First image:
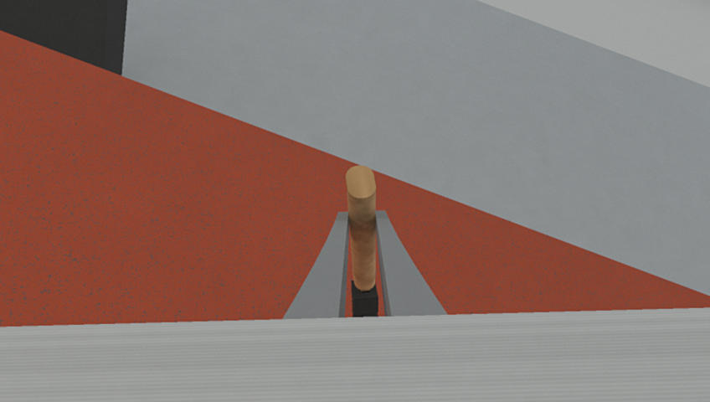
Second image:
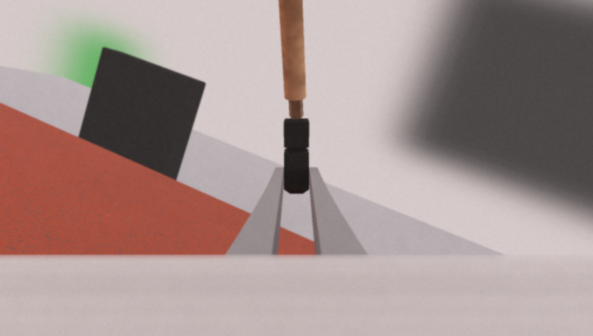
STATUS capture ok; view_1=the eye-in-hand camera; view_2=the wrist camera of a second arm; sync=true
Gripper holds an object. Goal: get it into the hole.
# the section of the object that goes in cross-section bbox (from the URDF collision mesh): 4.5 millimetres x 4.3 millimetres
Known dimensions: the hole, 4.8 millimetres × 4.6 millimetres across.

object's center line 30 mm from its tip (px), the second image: (291, 21)
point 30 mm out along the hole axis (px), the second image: (296, 21)
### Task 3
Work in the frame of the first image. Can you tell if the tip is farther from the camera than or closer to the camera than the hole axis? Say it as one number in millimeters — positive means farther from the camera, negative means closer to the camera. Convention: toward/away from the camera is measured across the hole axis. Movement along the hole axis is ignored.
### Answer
0.1
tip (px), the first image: (364, 286)
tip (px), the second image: (296, 117)
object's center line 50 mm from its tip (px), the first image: (361, 206)
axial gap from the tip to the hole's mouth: 0.7 mm
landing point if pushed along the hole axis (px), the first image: (364, 287)
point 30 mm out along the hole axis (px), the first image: (363, 220)
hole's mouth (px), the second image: (296, 119)
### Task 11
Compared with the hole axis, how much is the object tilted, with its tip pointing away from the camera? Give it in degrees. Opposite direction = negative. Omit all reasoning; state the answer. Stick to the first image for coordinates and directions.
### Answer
18.0
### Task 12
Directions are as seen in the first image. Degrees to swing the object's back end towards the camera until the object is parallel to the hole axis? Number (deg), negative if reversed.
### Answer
-18.0
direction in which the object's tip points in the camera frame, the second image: [0.05, 0.87, 0.50]
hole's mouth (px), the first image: (364, 287)
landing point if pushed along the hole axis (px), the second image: (296, 119)
